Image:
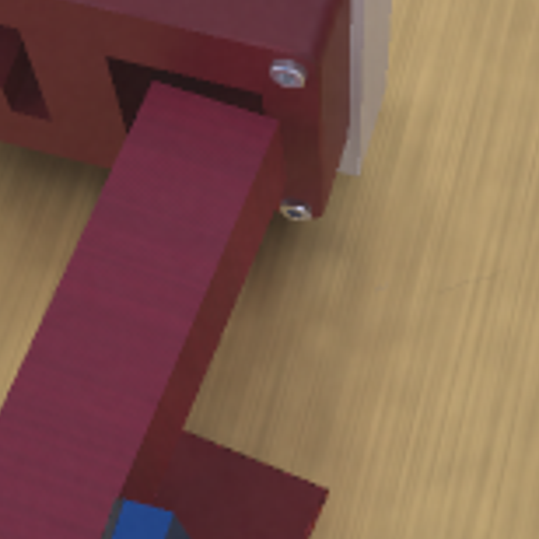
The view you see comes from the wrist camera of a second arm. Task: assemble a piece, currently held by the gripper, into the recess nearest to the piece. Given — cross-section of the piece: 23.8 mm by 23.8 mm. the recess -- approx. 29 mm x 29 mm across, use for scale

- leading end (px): (222, 132)
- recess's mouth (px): (190, 116)
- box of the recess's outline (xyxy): [105, 55, 269, 171]
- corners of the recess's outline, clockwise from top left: (105, 55), (261, 93), (269, 171), (127, 135)
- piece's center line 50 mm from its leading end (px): (114, 377)
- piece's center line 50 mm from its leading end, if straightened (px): (135, 381)
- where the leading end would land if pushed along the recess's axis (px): (226, 120)
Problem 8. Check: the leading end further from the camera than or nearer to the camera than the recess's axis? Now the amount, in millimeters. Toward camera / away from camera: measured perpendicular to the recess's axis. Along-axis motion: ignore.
nearer, 3.4 mm
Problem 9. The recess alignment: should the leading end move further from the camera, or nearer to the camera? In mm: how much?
further, 3.4 mm
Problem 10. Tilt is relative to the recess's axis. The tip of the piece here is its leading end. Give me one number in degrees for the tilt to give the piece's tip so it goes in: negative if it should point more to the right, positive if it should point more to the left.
+4°
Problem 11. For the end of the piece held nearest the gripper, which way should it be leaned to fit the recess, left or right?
right
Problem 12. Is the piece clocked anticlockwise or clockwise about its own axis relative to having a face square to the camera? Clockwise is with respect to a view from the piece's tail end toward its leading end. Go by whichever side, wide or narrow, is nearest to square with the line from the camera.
anticlockwise
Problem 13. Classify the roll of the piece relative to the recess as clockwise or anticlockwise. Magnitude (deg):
anticlockwise, 1 degree
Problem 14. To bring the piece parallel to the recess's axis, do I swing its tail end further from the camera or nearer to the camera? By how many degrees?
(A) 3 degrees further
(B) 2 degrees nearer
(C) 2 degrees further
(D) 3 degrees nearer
D
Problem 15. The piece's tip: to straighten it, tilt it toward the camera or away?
Away, by 3°.
